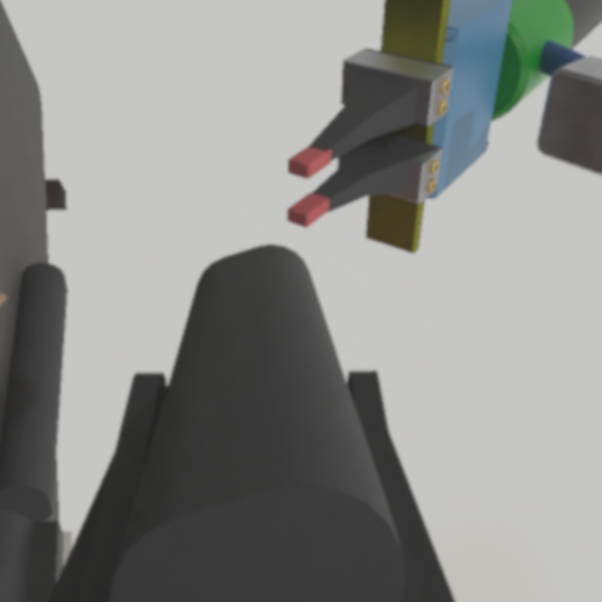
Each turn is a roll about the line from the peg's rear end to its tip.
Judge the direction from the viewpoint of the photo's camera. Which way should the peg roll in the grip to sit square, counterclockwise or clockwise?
clockwise
